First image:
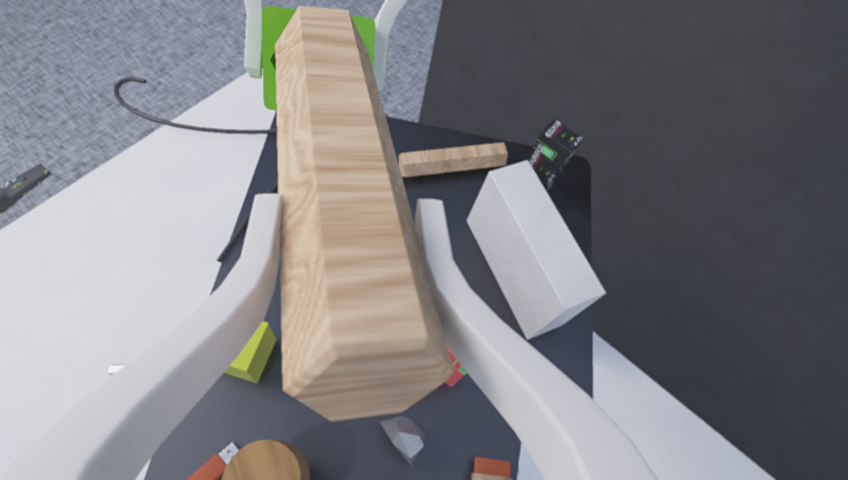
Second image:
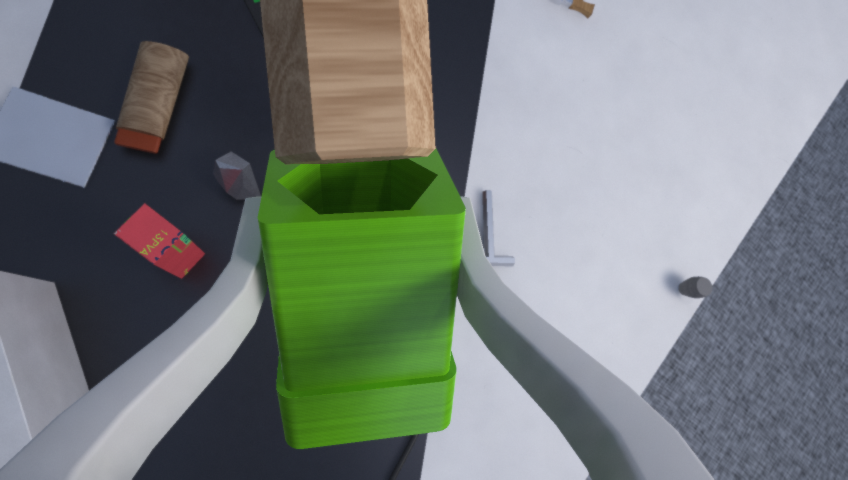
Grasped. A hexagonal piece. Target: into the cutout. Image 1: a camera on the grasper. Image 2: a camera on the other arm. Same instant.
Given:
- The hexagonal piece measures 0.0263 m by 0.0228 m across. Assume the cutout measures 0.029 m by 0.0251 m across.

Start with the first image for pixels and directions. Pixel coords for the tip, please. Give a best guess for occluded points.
(322, 45)
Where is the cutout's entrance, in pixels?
(319, 64)
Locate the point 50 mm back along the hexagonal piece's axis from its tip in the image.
(338, 151)
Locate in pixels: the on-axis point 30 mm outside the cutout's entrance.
(326, 69)
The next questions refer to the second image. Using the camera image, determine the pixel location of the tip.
(358, 160)
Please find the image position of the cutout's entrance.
(359, 177)
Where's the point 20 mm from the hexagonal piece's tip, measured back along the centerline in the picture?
(348, 34)
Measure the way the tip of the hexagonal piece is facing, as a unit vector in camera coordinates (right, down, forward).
[0.06, 0.99, 0.13]
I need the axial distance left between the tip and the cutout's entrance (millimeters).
5.8 mm
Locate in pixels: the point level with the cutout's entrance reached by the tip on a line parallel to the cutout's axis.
(359, 191)
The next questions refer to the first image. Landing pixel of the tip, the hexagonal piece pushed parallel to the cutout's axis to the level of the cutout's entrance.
(321, 45)
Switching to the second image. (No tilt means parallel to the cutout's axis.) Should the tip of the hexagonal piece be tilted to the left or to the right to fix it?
The tip should be tilted to the left.
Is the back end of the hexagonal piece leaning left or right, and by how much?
Left, 3°
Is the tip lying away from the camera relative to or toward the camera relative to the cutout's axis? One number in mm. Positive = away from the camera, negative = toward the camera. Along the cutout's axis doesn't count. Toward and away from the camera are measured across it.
-5.3
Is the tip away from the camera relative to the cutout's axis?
No
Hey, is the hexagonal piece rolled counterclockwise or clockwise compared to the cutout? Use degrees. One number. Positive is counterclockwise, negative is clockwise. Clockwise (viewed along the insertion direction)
1
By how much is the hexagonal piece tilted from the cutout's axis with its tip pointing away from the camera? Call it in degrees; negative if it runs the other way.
-26
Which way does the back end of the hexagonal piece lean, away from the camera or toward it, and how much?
Away from the camera, 26 degrees.
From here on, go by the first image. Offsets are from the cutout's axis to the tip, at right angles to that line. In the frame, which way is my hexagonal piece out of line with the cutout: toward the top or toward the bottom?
top
